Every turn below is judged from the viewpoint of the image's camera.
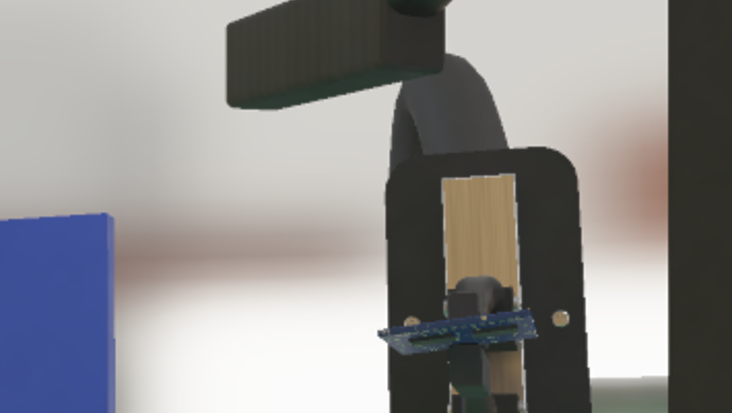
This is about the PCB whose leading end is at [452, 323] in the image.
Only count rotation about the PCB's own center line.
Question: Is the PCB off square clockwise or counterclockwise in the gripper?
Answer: Counterclockwise
